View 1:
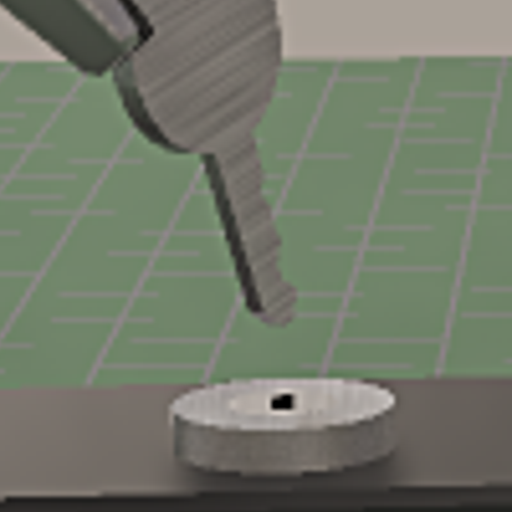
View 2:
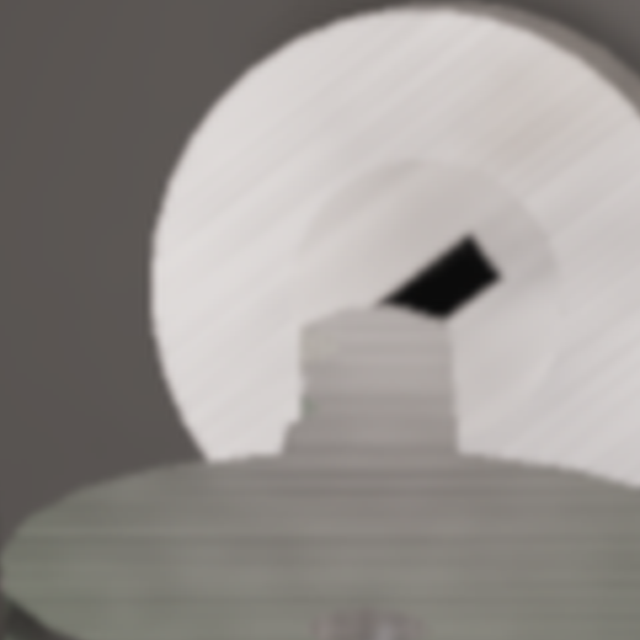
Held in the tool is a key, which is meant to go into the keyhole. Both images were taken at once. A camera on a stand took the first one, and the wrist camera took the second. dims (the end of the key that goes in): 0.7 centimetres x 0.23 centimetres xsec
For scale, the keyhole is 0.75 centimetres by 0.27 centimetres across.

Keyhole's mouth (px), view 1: (283, 403)
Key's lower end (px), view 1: (281, 322)
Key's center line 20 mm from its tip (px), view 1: (234, 167)
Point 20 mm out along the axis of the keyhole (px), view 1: (277, 237)
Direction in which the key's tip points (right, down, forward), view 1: [0.23, 0.88, 0.42]
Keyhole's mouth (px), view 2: (425, 301)
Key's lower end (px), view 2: (368, 333)
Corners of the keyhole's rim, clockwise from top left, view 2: (346, 323), (470, 229), (506, 278), (381, 371)
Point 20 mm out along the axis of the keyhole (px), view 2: (305, 376)
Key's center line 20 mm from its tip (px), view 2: (368, 468)
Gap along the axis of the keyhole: 9.8 mm
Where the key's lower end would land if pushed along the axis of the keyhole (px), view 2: (424, 299)
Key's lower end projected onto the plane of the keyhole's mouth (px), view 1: (284, 403)
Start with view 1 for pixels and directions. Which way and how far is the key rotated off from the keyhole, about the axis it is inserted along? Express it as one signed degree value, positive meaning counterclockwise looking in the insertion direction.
-39°
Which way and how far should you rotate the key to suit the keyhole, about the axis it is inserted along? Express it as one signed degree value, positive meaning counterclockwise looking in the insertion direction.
+39°
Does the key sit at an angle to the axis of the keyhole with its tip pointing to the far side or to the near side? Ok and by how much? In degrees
8 deg to the far side
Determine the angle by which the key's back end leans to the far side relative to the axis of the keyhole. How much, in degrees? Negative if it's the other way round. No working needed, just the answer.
-8
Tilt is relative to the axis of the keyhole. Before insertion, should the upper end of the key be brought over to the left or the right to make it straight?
right
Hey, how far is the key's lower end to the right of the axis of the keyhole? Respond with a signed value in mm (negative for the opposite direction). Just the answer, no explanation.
0.1
